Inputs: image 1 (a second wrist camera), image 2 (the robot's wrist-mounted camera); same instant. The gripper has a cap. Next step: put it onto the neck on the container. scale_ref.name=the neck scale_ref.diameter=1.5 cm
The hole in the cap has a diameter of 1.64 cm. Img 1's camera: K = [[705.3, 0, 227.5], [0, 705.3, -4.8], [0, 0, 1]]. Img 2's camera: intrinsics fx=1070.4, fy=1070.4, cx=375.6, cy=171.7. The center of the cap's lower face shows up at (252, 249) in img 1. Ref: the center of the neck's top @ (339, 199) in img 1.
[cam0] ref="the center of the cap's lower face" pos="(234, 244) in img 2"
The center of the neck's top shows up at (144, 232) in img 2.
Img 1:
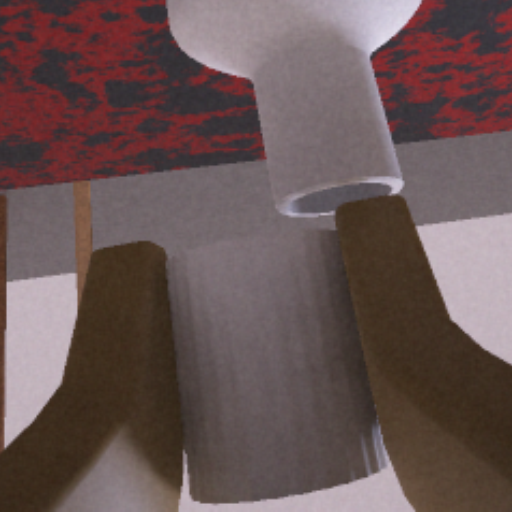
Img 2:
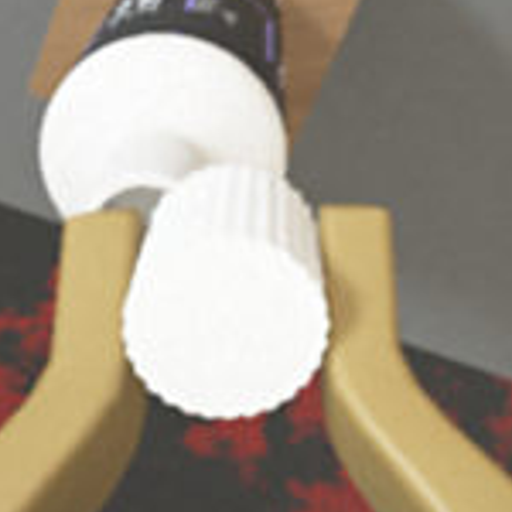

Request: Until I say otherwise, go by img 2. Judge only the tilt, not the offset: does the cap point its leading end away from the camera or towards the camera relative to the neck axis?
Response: Away
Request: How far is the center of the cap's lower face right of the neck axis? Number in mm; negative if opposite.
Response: +10.6
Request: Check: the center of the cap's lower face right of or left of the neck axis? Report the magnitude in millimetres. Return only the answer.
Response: Right, 10.6 mm
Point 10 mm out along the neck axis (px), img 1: (360, 291)
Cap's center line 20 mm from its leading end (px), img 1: (286, 456)
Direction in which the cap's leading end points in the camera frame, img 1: [-0.15, -0.88, 0.46]
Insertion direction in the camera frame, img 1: [-0.14, -0.85, 0.50]
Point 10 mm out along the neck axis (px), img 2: (134, 269)
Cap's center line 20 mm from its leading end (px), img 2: (227, 320)
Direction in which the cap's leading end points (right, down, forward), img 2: [-0.09, -0.32, 0.94]
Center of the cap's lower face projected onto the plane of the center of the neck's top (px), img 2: (235, 231)
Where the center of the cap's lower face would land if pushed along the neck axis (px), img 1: (247, 216)
